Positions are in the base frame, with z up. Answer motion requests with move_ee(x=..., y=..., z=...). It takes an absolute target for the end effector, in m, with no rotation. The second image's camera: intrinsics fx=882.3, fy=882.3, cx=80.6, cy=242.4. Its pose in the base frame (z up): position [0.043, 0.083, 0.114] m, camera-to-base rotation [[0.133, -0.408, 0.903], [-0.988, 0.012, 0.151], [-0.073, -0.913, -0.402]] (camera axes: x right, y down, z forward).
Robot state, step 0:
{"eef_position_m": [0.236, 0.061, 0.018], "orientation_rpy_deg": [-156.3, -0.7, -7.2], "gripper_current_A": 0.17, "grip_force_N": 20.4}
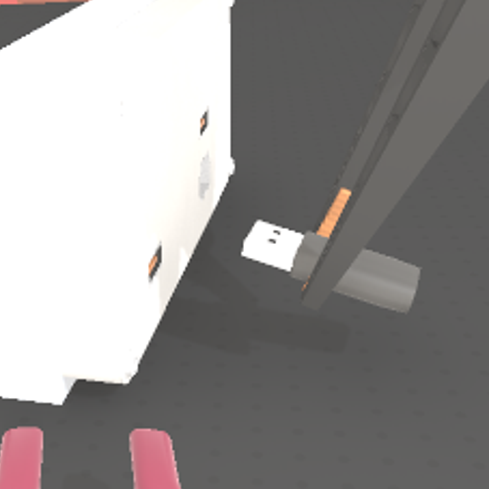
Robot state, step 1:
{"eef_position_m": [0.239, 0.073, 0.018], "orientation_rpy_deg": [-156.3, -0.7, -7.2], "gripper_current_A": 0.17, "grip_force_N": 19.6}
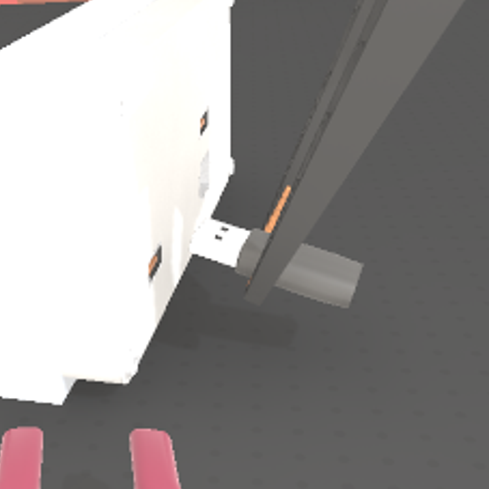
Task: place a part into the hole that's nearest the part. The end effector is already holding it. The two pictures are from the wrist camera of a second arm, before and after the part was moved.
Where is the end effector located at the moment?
[0.239, 0.073, 0.018]
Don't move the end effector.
move_ee(x=0.239, y=0.073, z=0.018)
